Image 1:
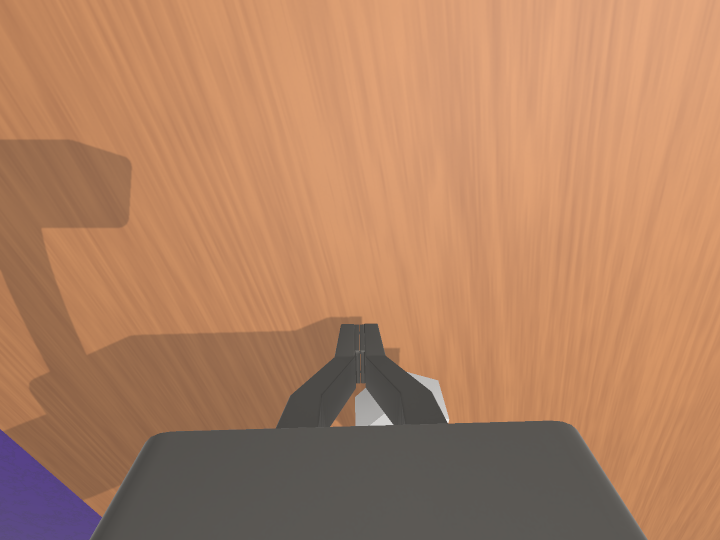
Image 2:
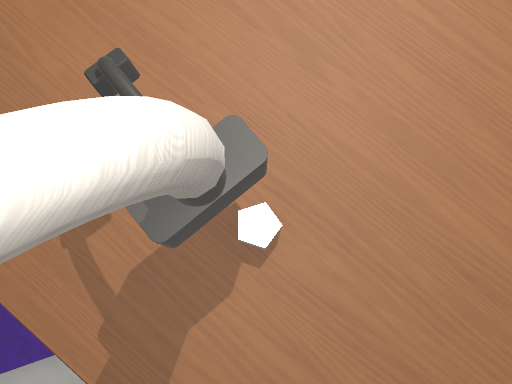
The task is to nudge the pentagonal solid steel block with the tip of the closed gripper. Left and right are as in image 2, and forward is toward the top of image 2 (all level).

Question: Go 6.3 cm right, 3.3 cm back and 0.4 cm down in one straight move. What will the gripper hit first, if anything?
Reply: The pentagonal solid steel block
